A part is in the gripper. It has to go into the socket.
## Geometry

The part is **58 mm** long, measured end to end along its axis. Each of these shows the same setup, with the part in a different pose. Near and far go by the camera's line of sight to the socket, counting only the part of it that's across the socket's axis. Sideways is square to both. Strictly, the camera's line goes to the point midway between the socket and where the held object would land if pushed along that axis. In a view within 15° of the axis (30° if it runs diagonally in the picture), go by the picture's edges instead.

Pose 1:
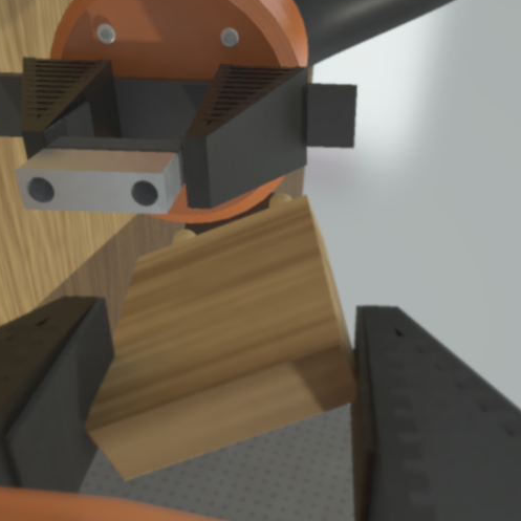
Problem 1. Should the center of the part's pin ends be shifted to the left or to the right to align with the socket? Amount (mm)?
left, 24.9 mm

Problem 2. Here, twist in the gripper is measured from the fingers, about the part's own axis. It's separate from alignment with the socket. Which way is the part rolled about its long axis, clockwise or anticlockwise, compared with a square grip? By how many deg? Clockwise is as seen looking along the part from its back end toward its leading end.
anticlockwise, 21 degrees

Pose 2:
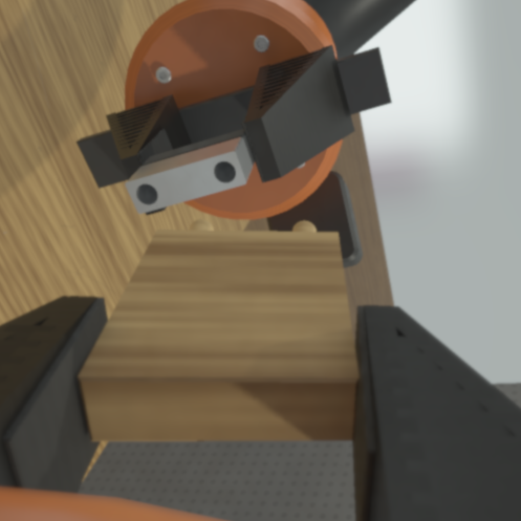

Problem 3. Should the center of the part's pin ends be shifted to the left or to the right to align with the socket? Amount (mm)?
left, 17.0 mm

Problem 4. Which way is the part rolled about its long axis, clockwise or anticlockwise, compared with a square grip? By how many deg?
0 degrees

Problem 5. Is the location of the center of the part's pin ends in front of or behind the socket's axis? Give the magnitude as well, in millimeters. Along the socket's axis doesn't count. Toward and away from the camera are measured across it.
in front, 9.9 mm

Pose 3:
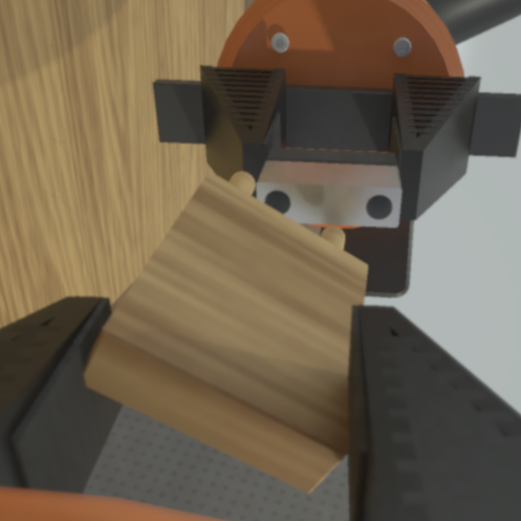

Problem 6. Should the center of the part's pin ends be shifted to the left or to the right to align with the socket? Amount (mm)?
right, 7.3 mm

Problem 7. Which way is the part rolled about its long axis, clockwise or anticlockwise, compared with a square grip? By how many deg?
clockwise, 29 degrees

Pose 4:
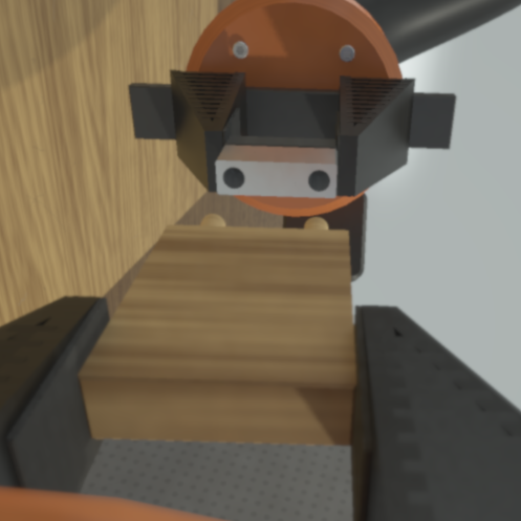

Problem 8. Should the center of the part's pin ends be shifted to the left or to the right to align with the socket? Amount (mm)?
0.0 mm

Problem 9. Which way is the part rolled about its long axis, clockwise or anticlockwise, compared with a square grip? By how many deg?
0 degrees

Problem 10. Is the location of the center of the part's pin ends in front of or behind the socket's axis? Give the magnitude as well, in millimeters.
0.0 mm

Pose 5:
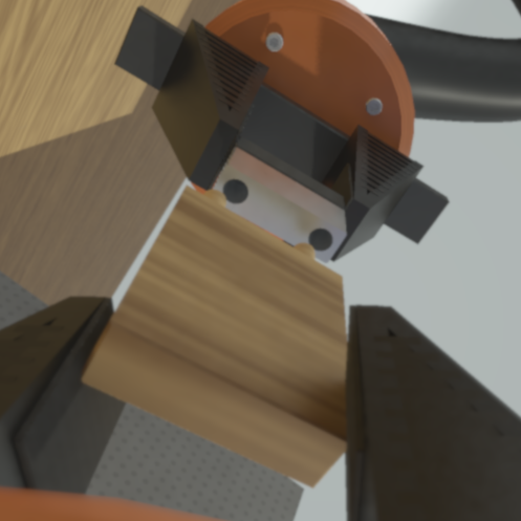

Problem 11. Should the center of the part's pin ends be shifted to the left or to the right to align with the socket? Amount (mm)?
right, 3.3 mm

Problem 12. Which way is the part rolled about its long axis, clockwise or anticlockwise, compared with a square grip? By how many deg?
clockwise, 31 degrees

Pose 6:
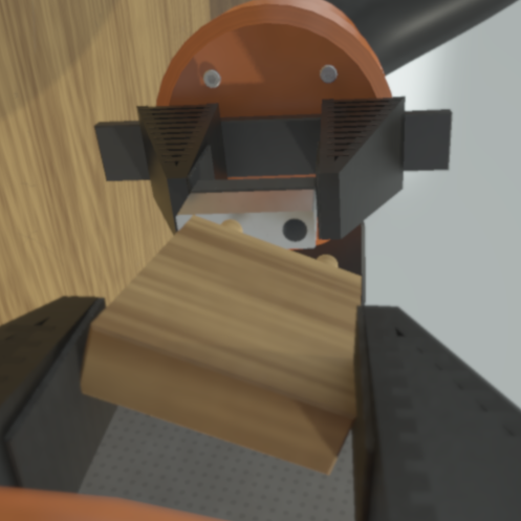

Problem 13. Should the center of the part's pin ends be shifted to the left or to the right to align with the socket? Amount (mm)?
left, 7.1 mm

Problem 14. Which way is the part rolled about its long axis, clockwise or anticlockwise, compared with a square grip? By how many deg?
clockwise, 18 degrees

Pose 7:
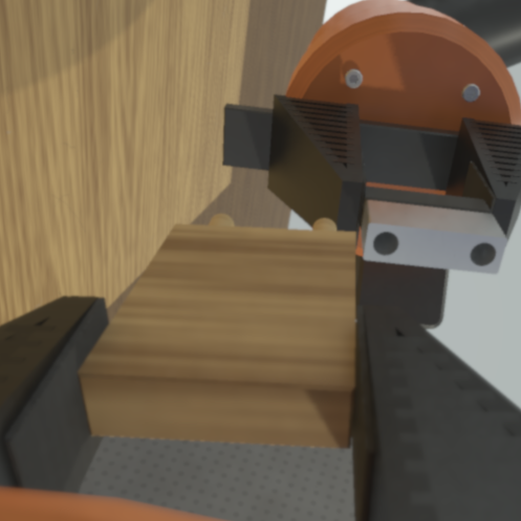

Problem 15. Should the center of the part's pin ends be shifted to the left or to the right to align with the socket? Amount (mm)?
right, 31.5 mm

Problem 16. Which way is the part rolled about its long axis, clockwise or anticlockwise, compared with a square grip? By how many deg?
0 degrees

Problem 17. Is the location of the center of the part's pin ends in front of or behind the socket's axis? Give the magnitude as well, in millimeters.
in front, 8.5 mm

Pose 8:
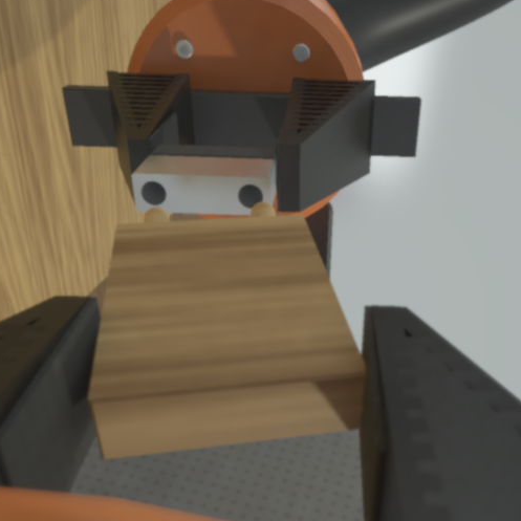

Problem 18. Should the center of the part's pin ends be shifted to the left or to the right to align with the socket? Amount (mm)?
left, 3.1 mm

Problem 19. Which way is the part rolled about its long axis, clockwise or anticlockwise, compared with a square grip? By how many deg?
0 degrees
